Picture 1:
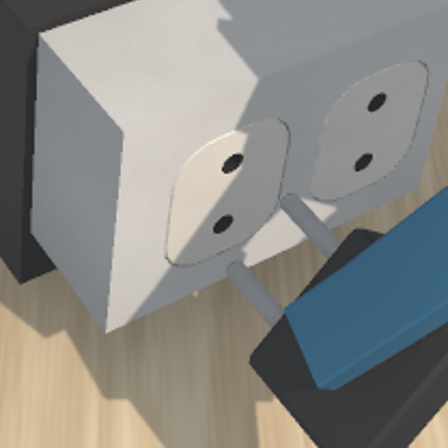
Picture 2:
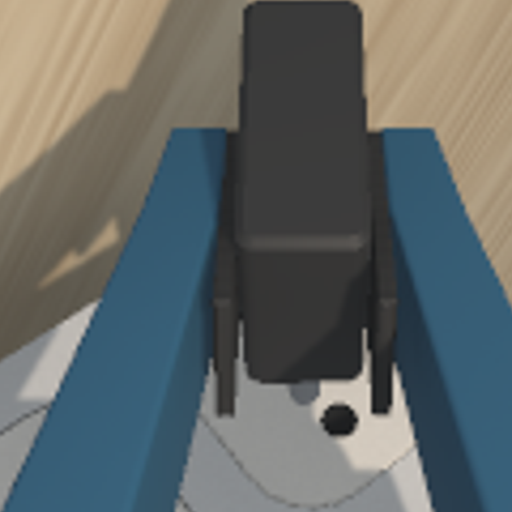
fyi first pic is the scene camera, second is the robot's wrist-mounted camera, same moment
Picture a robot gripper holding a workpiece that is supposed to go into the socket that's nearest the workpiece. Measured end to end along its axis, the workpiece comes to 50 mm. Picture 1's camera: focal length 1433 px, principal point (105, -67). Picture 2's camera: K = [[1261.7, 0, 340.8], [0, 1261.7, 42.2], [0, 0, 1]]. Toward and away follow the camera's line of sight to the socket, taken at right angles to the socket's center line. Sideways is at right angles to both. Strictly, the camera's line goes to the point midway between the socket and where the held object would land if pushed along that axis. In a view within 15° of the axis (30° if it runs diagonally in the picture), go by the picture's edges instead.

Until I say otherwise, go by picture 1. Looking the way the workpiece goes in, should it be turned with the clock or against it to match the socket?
Against it
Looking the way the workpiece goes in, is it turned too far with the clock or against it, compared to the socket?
With it
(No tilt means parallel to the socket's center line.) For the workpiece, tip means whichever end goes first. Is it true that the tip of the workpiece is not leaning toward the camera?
No
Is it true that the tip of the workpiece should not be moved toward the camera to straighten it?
Yes
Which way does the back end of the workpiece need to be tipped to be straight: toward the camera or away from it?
The back end needs to be tipped toward the camera.
